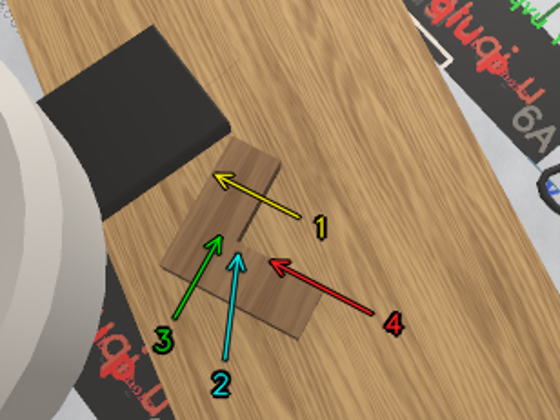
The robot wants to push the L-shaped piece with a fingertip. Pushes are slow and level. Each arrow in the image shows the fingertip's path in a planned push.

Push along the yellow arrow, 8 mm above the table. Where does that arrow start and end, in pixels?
From (298, 217) to (216, 175)

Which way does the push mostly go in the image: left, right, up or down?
left

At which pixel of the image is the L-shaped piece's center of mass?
(239, 244)

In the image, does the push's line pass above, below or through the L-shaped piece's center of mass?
Above it

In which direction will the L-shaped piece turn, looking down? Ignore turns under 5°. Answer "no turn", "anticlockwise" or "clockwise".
anticlockwise
